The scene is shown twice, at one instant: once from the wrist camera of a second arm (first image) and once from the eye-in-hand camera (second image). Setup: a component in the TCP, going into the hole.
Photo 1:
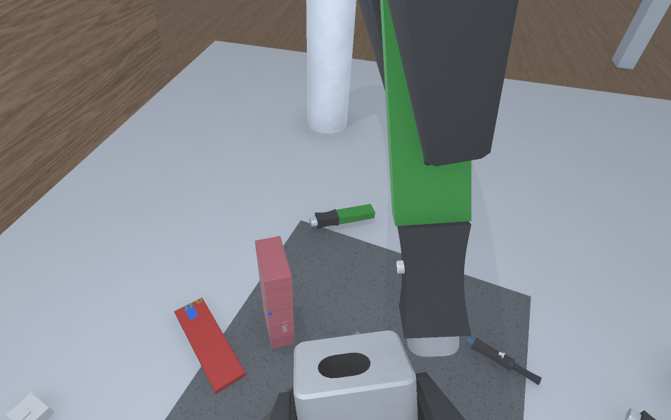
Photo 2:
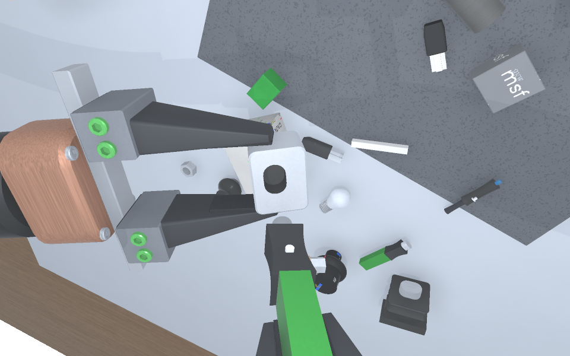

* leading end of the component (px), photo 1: [433, 346]
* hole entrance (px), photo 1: [344, 364]
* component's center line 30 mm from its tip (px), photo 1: [429, 218]
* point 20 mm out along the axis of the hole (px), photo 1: [335, 281]
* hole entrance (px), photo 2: [275, 179]
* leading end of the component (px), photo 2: [281, 227]
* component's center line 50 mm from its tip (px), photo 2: [303, 348]
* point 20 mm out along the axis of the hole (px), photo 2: [281, 211]
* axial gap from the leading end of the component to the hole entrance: 1.3 mm
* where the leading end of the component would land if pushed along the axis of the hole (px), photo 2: [280, 225]
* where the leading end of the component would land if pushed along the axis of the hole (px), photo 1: [433, 351]
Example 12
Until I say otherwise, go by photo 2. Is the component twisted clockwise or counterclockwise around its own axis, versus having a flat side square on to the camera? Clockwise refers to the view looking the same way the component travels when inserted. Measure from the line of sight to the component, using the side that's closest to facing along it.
clockwise
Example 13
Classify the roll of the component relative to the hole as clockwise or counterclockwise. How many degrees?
clockwise, 9°
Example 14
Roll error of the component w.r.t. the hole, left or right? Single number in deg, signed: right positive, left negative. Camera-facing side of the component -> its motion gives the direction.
9
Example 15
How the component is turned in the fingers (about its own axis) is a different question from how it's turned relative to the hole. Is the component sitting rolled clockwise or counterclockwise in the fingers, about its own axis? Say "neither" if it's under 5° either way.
clockwise
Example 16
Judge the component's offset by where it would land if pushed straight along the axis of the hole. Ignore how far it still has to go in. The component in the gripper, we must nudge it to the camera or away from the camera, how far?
To the camera, 20.2 mm.
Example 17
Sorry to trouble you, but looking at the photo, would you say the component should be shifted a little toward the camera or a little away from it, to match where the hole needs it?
toward
